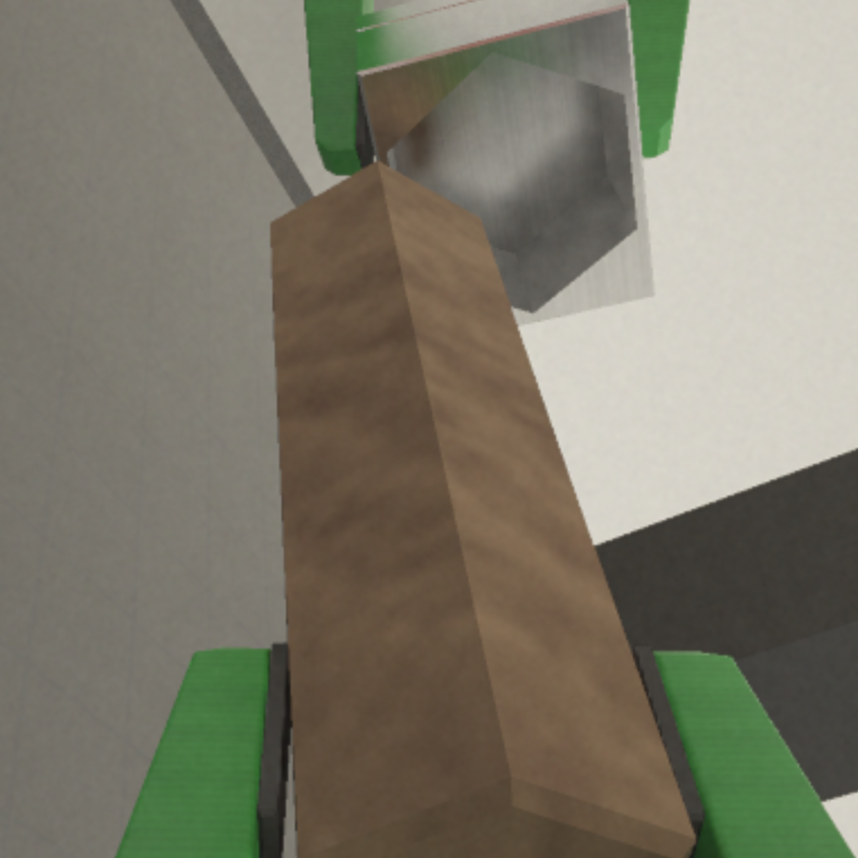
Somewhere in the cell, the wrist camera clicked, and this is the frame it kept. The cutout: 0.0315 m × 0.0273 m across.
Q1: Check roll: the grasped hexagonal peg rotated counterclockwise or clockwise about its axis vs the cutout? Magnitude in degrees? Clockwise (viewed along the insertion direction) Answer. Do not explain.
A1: 14° clockwise
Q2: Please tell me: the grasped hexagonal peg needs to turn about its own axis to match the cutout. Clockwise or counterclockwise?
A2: counterclockwise
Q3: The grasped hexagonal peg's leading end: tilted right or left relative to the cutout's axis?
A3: left
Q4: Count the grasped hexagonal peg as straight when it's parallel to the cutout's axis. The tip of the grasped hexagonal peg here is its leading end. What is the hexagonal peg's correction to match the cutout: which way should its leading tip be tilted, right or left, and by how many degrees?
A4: Right, 3 degrees
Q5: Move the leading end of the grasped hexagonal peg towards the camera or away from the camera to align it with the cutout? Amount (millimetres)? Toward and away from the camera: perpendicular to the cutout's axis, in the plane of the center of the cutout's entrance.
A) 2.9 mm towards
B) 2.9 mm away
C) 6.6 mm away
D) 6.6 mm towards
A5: A
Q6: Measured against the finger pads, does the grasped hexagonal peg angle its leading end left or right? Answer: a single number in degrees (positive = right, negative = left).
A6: -4
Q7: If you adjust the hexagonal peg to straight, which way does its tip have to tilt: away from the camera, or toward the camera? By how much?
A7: Away from the camera, 7 degrees
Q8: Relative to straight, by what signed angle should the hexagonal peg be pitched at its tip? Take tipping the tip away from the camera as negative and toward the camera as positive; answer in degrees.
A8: -7°
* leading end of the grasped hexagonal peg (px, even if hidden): [373, 271]
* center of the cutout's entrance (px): [514, 191]
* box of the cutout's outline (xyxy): [390, 57, 636, 309]
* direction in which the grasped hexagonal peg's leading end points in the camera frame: [-0.06, -0.67, 0.74]
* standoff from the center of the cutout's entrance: 7.9 mm
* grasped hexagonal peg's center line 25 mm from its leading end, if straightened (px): [376, 367]
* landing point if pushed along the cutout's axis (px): [372, 246]
